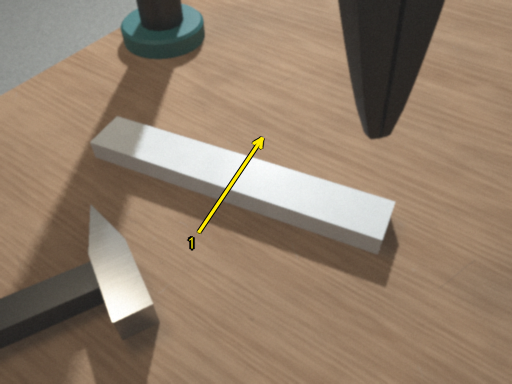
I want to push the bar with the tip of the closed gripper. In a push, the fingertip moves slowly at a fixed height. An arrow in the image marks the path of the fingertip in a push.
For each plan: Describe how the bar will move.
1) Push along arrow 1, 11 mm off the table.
It slides, and turns counterclockwise by about 30° (seen from above).
